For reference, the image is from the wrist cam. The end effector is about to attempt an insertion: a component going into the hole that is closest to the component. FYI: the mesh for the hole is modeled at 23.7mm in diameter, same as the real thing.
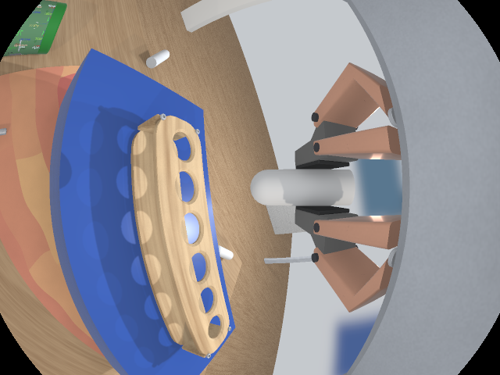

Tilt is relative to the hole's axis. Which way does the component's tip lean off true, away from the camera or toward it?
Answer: Toward
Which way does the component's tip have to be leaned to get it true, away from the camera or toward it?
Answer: Away
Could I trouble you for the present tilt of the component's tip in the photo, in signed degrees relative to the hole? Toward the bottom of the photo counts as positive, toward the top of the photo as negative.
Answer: -9°
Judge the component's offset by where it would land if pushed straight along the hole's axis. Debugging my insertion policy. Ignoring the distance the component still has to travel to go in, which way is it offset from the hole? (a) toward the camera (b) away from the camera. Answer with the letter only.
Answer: b
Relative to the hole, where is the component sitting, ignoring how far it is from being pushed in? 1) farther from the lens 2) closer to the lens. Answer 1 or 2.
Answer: 1
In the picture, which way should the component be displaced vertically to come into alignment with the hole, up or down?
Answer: Up
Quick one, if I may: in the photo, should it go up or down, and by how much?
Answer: Up, 8 mm
